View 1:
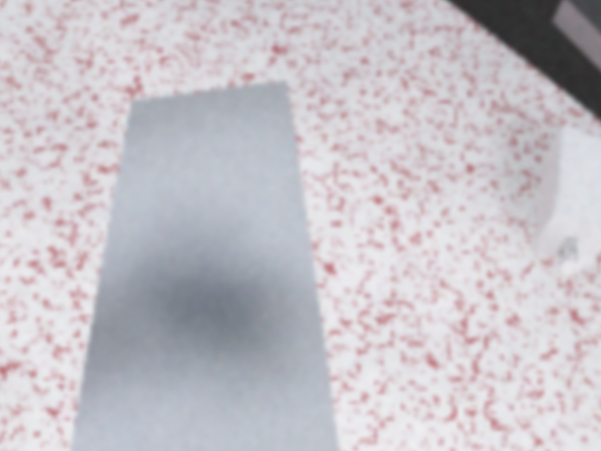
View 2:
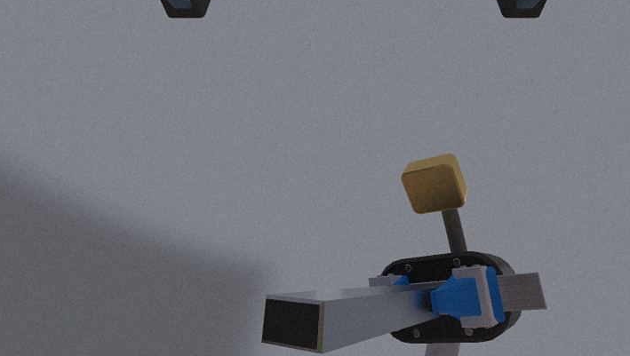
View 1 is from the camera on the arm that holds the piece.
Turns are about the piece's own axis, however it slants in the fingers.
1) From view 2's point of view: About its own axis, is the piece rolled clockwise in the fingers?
Yes

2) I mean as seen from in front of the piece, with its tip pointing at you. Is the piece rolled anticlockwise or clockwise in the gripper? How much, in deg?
8° clockwise

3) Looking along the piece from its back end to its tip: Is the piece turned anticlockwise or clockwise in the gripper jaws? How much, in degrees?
8° anticlockwise
